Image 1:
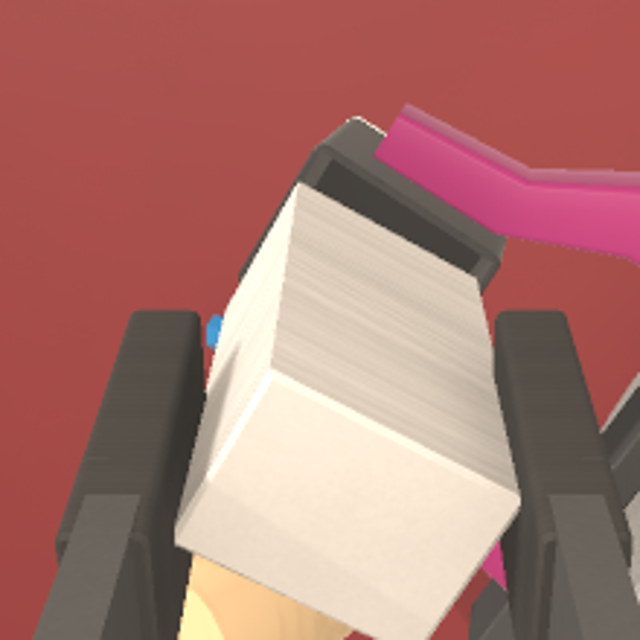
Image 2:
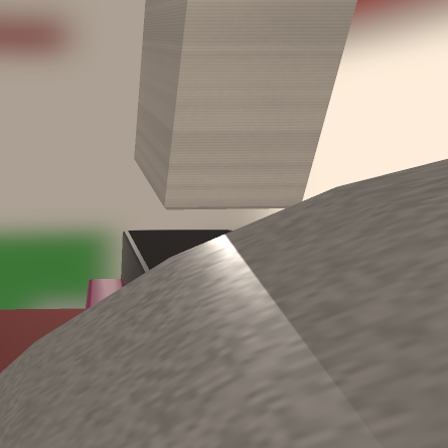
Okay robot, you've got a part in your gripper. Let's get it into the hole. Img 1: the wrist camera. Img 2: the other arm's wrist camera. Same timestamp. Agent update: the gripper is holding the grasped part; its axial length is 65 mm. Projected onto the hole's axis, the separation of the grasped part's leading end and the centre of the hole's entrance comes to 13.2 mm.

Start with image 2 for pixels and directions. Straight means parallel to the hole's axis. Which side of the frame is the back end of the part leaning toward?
Right

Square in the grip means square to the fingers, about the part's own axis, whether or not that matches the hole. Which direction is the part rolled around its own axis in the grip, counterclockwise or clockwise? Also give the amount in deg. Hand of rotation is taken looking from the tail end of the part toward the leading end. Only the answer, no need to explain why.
29.6 degrees clockwise

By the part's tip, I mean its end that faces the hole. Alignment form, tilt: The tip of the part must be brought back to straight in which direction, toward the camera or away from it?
The tip must be brought back 10.1° toward the camera.

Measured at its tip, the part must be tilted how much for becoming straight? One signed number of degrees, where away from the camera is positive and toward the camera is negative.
-10.1°

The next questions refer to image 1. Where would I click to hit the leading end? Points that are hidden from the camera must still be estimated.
[350, 292]

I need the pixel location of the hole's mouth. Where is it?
[366, 271]

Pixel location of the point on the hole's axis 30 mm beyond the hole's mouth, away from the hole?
[331, 326]

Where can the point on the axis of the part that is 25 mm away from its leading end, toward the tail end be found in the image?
[349, 362]

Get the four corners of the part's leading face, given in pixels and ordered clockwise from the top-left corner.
[300, 186], [469, 278], [397, 391], [232, 306]

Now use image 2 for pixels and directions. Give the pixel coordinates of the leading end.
[203, 182]

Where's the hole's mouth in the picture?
[197, 249]

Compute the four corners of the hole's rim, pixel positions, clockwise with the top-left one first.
[127, 230], [229, 230], [298, 276], [152, 276]

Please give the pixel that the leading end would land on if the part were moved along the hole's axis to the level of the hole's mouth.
[197, 248]

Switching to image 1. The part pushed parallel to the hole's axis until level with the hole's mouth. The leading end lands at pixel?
[364, 270]

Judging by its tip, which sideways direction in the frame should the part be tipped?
Right

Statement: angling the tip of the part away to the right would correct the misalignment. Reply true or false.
true
